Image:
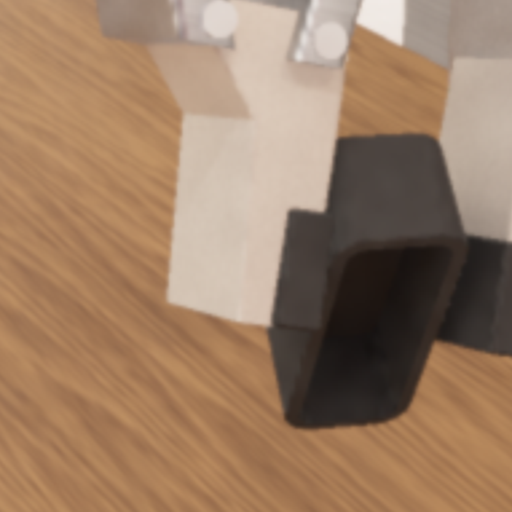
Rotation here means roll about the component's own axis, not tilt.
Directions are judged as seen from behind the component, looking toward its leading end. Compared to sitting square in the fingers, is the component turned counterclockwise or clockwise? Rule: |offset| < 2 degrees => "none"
clockwise

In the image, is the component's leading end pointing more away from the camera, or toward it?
toward

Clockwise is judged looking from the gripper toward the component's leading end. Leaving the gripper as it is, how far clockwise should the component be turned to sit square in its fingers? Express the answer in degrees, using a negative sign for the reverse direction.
-18

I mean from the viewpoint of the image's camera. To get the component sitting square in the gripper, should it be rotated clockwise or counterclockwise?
clockwise

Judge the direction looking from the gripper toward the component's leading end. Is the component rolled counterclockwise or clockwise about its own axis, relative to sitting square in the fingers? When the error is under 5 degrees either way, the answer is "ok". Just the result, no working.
clockwise
